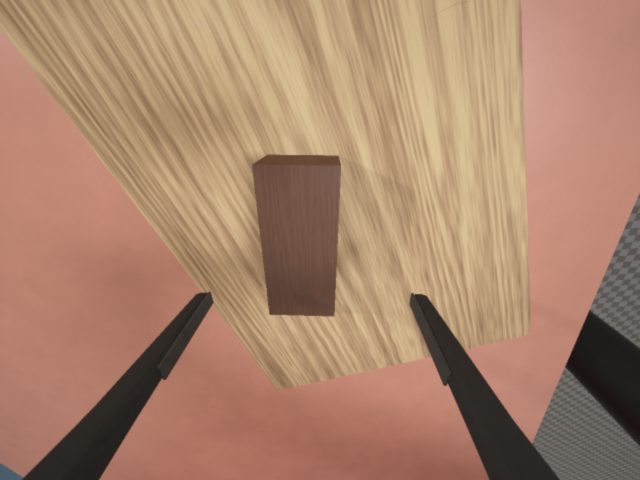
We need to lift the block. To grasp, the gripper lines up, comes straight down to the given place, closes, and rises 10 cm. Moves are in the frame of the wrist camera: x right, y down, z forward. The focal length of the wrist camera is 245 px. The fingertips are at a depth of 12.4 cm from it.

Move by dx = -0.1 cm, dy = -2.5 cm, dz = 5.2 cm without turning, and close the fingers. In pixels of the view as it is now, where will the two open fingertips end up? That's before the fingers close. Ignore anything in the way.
(241, 246) and (380, 246)

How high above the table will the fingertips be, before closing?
0.8 cm

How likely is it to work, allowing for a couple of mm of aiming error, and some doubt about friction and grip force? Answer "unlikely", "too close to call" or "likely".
likely

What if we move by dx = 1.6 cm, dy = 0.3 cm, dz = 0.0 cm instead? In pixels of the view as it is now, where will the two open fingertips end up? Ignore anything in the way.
(243, 302) and (442, 303)

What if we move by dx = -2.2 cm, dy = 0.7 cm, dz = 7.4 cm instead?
(225, 284) and (348, 285)
